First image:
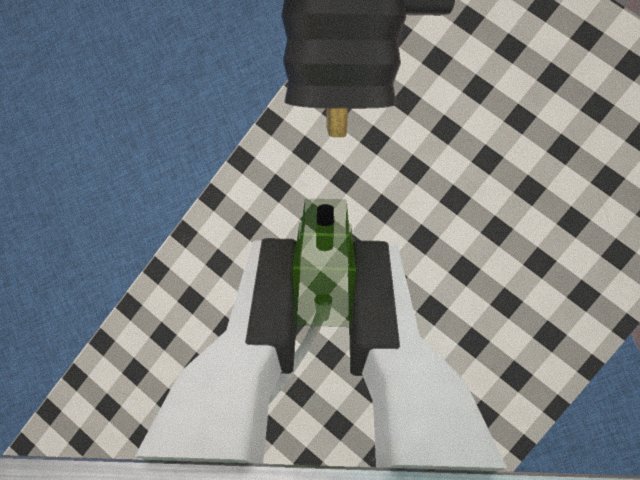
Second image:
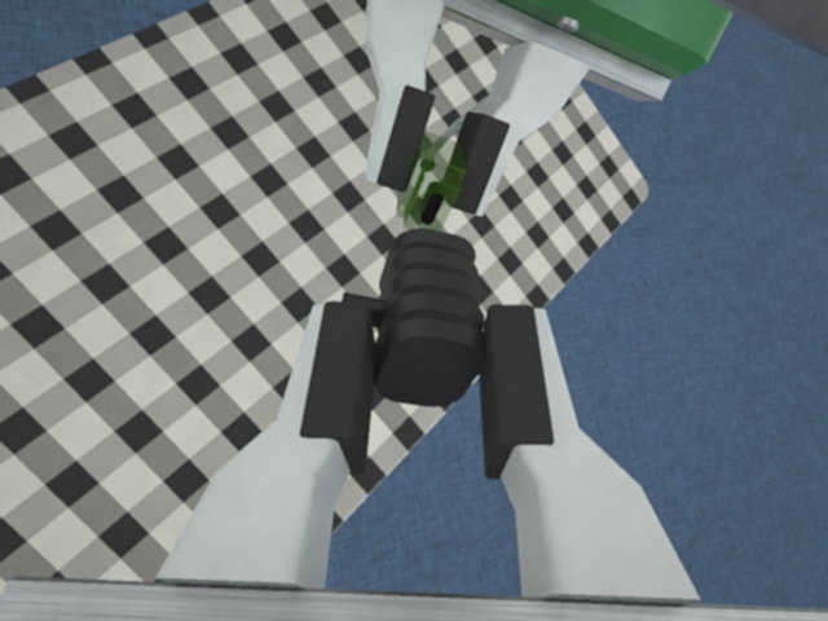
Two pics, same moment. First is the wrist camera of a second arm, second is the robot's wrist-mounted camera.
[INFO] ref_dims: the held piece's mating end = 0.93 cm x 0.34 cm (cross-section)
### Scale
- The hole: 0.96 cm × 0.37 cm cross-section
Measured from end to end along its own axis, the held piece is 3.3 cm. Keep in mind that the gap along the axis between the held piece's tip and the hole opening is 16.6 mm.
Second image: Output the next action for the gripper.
Swing the held piece's rear end 3.3° toward the camera, pivoting on its tip. Twist it 4.4° clockwise, as seen from its rear end. Move the held piece 2.4 mm right and 1.3 mm toward the camera. Then push it straight in.
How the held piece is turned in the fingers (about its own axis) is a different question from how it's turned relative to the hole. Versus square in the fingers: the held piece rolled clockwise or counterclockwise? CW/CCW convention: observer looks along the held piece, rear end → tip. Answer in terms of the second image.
Clockwise
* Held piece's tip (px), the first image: [336, 132]
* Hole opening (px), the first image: [325, 214]
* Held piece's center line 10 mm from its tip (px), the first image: [338, 73]
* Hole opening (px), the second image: [431, 209]
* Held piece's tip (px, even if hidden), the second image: [425, 254]
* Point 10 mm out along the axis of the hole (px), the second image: [433, 232]
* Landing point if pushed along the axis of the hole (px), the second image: [422, 214]
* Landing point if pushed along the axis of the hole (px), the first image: [333, 209]
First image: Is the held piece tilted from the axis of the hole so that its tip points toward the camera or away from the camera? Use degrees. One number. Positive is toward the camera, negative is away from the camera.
3.6
